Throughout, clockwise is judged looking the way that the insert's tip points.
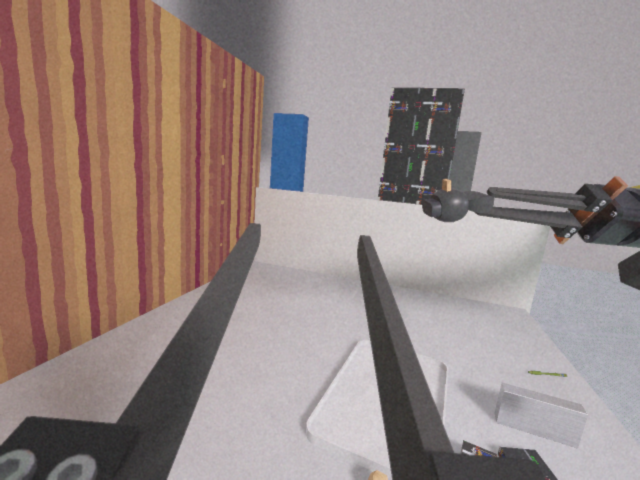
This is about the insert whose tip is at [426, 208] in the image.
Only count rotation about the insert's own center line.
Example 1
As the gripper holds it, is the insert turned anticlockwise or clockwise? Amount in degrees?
Clockwise, 30°
